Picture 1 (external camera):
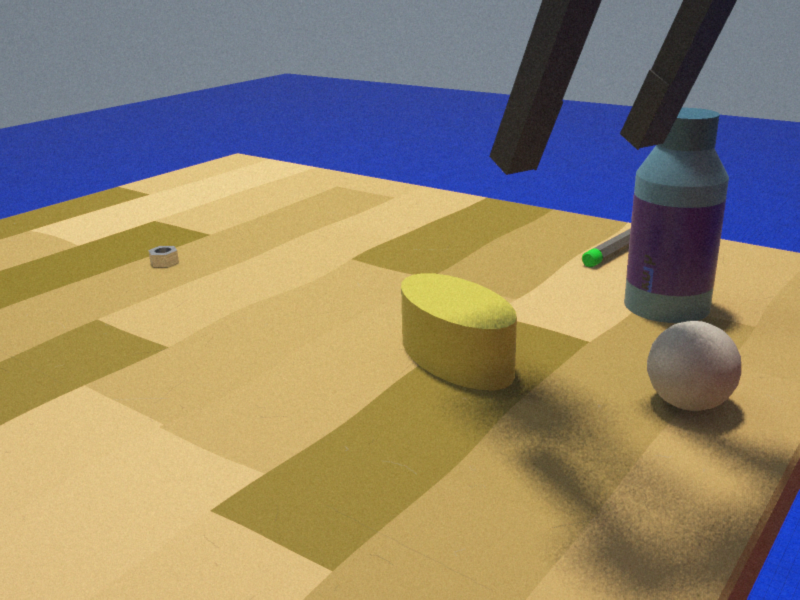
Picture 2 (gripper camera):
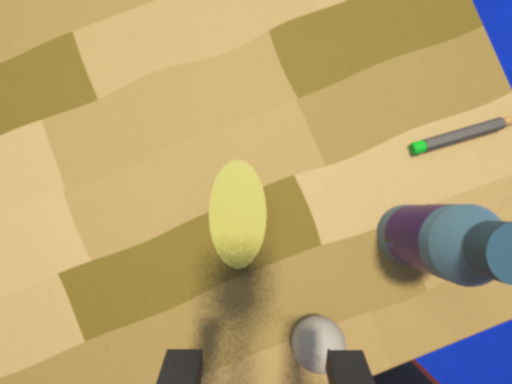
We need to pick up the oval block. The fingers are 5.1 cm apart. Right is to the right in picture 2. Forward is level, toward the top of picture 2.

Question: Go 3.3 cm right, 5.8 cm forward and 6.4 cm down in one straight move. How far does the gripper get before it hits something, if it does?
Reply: All the way
